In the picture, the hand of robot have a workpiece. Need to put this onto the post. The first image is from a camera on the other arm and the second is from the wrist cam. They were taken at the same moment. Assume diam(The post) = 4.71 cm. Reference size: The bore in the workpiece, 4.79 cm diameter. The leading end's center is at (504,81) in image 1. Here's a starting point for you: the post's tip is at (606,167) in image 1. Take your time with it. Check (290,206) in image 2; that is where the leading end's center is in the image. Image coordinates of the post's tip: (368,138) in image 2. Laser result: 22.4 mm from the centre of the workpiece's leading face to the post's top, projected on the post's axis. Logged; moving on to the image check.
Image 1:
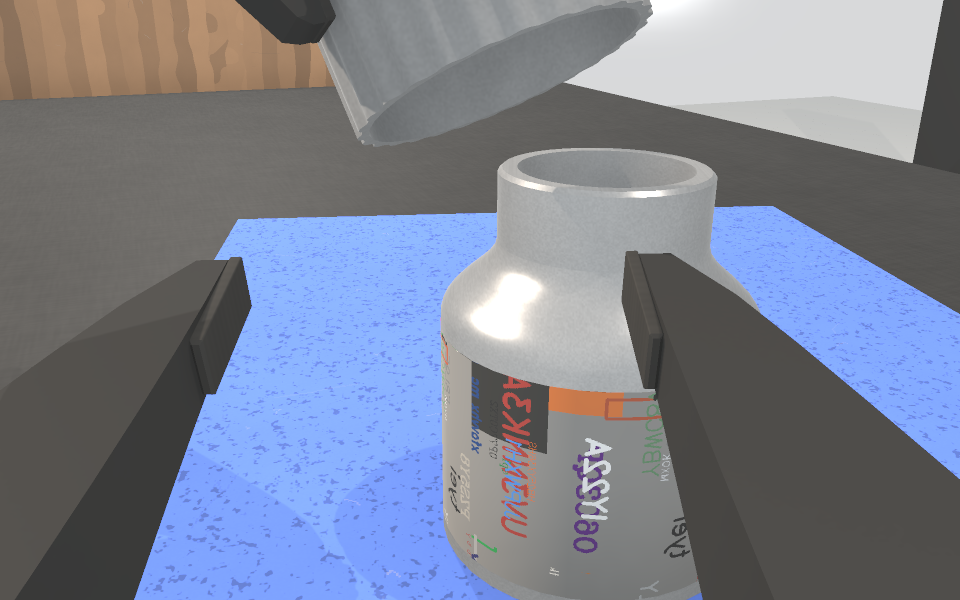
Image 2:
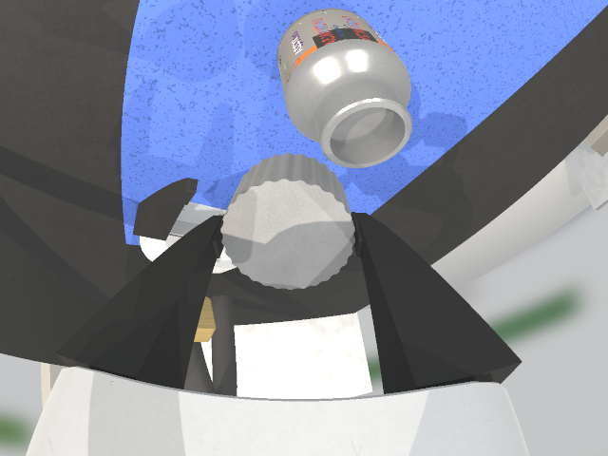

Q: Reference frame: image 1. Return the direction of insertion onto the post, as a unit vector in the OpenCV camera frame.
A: [0.00, 0.93, 0.36]
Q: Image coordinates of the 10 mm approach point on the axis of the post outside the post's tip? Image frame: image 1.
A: (608,120)
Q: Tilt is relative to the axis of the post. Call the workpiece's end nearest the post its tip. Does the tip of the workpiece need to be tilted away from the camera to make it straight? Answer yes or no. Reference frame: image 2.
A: no
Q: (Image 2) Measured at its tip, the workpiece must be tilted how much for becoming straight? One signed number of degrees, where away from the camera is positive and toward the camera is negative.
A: -30°
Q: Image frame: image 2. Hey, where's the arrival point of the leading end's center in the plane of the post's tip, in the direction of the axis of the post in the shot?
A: (285,169)
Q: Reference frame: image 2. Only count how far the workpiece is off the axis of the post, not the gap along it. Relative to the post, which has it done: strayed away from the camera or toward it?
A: away
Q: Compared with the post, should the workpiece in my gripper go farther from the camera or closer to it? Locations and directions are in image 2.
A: It should go closer to the camera.
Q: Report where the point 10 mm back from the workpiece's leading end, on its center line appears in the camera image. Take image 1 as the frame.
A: (480,24)
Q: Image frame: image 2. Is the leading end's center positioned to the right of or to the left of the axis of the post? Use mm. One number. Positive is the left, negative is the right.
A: +44.4
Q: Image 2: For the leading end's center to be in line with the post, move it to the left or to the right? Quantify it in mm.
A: 44.4 mm right
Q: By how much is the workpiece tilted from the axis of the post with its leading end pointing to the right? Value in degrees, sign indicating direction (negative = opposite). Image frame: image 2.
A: +1
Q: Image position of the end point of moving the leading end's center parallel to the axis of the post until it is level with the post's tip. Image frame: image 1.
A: (502,212)
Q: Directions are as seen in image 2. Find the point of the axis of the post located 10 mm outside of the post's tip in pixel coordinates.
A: (374,153)
